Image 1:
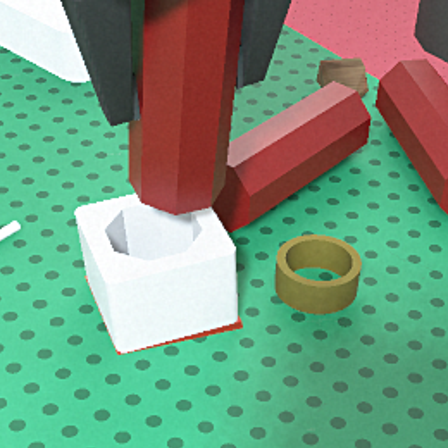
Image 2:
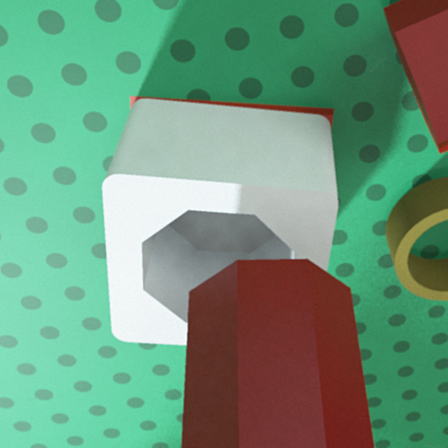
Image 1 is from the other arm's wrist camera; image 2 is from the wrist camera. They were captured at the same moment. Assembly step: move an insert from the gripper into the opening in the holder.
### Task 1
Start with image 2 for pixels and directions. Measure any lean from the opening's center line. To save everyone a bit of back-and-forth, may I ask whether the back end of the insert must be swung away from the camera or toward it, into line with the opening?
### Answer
Toward
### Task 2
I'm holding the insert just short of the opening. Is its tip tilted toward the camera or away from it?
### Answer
Toward the camera.
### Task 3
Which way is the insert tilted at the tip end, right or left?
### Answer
Left
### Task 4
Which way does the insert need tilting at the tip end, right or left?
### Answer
Right
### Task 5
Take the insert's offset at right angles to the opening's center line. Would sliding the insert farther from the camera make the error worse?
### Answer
No
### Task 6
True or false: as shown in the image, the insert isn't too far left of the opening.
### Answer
True
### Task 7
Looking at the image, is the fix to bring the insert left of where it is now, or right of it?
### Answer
The fix is to bring it left.
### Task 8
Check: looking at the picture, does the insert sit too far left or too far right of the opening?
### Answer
Too far right
